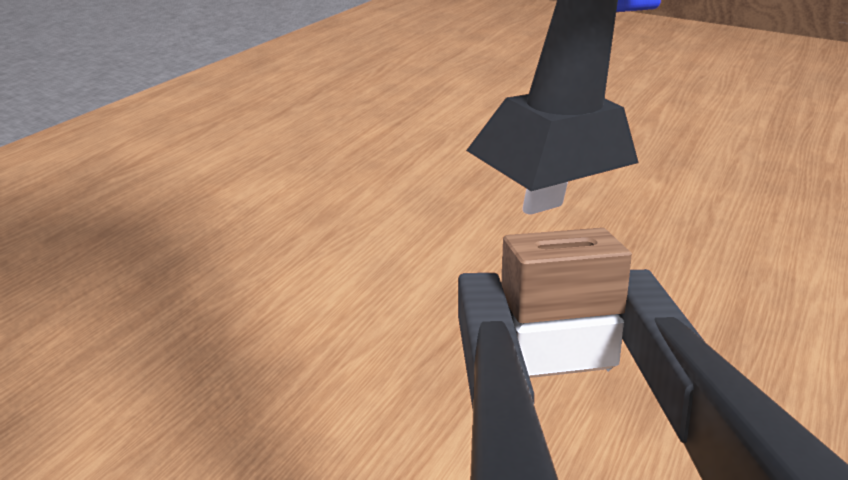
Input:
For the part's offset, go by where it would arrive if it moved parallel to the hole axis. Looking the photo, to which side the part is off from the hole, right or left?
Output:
Left
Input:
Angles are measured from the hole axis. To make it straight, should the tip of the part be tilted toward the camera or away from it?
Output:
The tip should be tilted 6° toward the camera.
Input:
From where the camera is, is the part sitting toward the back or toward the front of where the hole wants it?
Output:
back
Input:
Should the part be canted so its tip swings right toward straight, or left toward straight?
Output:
Right
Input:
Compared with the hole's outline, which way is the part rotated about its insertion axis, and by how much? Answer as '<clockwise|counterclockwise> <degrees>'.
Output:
counterclockwise 26
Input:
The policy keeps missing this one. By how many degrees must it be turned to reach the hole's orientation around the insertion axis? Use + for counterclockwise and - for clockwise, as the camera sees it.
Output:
-26°
